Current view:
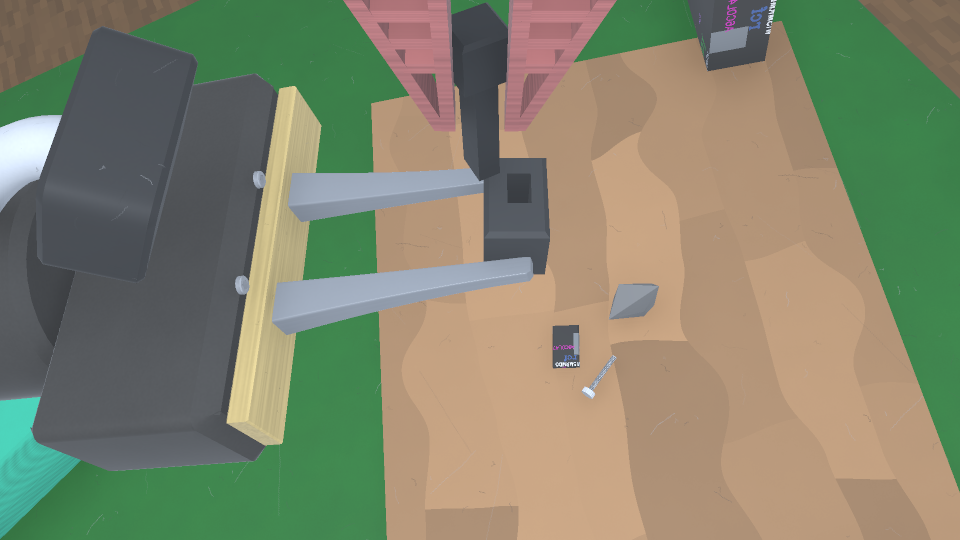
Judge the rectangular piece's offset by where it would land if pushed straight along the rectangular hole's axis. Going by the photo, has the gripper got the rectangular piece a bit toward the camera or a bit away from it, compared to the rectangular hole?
A bit away from the camera, 6.1 mm.
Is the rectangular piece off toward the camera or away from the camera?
away from the camera
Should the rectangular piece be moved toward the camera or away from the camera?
toward the camera
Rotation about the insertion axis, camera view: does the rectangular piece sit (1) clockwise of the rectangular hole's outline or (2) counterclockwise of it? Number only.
2
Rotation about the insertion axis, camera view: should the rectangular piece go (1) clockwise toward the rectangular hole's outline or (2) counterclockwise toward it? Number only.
1
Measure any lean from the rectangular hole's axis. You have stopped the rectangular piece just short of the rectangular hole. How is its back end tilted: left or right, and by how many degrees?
Left, 2°
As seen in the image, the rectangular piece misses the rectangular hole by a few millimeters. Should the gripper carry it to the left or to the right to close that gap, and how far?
To the right, 9.9 mm
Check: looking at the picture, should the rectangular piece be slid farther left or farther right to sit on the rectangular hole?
Farther right
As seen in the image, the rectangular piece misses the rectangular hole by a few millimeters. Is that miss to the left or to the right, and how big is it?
To the left, 9.9 mm
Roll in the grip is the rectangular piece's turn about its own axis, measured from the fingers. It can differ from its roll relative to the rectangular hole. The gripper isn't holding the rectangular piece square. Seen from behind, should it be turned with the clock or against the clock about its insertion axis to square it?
It should be turned with the clock.
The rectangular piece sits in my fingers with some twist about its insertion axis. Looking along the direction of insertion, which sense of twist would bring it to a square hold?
Clockwise
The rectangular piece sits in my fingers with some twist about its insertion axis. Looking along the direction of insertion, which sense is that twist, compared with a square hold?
Counterclockwise
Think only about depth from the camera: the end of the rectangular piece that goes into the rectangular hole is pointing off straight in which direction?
Toward the camera
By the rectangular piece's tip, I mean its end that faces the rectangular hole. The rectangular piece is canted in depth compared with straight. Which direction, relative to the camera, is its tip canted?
Toward the camera
